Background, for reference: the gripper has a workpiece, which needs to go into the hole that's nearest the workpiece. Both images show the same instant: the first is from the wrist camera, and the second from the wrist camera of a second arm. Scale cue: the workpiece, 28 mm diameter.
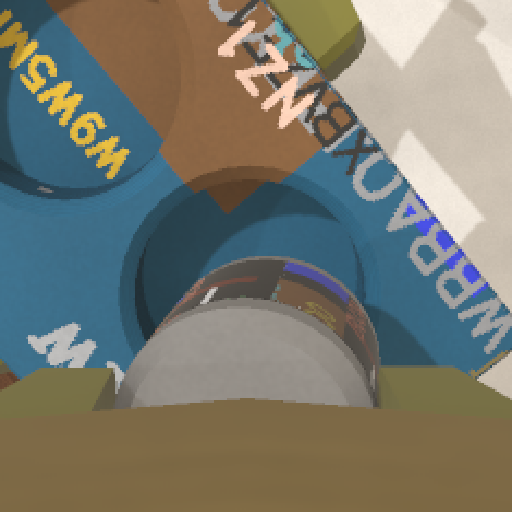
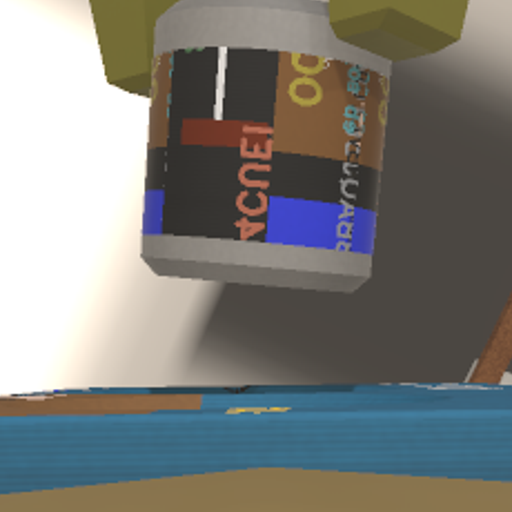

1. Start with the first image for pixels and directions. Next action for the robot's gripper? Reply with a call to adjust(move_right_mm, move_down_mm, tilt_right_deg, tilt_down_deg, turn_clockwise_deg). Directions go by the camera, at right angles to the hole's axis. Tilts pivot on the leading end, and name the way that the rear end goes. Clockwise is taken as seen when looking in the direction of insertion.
adjust(-2.8, -4.9, 7, 0, 0)
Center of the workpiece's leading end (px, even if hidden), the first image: (271, 360)
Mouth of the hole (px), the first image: (250, 300)
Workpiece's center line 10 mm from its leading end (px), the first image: (263, 383)
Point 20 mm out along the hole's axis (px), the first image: (250, 338)
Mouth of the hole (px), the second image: (246, 389)
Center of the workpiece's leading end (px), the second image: (254, 283)
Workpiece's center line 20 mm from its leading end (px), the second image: (268, 114)
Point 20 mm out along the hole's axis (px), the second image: (243, 217)
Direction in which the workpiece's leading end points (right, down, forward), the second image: [-0.09, 0.98, 0.17]
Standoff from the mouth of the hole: 13 mm
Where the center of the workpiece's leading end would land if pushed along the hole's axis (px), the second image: (256, 388)
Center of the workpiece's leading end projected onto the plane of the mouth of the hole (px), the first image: (269, 334)
